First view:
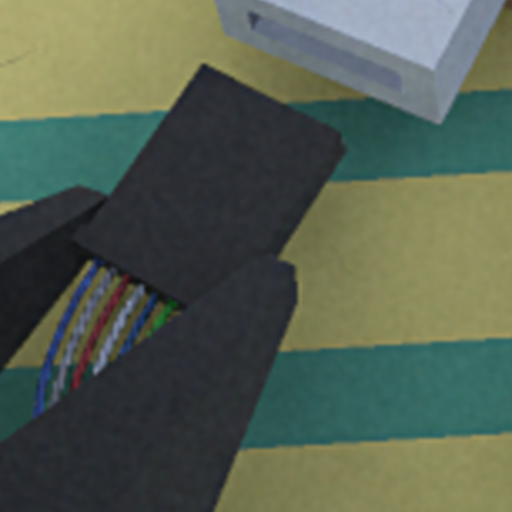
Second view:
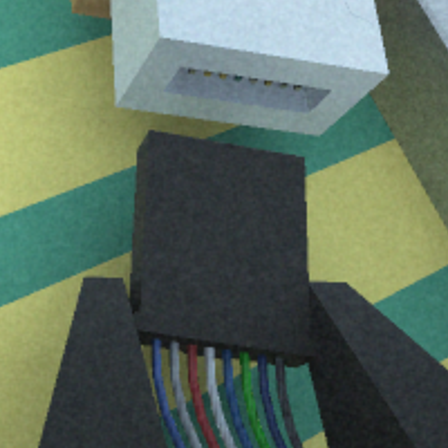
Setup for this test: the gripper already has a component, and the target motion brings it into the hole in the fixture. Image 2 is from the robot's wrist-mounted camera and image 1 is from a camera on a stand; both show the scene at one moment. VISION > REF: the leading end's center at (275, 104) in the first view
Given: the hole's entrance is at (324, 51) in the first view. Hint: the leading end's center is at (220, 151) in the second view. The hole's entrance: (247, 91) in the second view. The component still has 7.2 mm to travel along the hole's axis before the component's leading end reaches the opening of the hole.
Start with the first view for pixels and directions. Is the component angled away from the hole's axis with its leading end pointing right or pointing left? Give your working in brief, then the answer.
Leading end at (275, 104)
20 mm back along its center line: (174, 253)
If it were straight, that would be at (187, 258)
The difference has a component of 13.3 px left
At about 9.21 px/mm, that's 13.3 / 9.21 = 1.4 mm
Its tail end leans asin(1.4 / 20) = 4° that way, so its leading end points right
So: Right
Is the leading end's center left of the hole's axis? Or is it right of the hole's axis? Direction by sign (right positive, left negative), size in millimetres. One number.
-1.9
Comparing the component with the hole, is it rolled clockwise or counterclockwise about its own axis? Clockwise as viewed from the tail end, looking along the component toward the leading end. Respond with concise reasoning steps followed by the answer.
Across its leading end, its midline runs from (207, 70) to (344, 140)
Matched to the hole, that would run from (206, 67) to (345, 143)
So it's rolled about 4° counterclockwise
So: Counterclockwise
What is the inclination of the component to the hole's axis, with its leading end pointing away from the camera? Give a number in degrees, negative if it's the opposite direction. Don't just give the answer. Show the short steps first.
Leading end at (275, 104)
20 mm back along its center line: (174, 253)
If it were straight, that would be at (187, 258)
The difference has a component of 3.1 px farther from the camera
At about 2.44 px/mm, that's 3.1 / 2.44 = 1.3 mm
Its tail end leans asin(1.3 / 20) = 4° that way, so its leading end points closer to the camera
So: -4
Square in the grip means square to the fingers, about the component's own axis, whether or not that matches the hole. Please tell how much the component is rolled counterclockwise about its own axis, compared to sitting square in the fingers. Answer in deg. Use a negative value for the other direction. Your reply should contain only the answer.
-7
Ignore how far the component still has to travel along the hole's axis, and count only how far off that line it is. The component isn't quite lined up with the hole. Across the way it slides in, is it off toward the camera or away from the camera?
away
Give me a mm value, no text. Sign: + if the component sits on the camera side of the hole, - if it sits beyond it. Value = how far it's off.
-3.5
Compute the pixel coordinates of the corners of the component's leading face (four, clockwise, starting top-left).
(203, 61), (341, 131), (348, 148), (211, 79)
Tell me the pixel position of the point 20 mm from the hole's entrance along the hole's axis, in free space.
(239, 202)
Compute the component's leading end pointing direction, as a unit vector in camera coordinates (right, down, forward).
[0.51, -0.74, 0.44]
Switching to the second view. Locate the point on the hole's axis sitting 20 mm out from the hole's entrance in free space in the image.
(265, 242)
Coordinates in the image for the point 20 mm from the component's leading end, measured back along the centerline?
(218, 309)
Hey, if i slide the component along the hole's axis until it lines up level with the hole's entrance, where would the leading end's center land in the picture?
(214, 100)
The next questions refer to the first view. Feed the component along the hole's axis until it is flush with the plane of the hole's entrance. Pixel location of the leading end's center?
(304, 53)
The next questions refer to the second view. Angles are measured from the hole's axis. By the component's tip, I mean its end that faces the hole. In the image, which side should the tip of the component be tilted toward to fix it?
Left
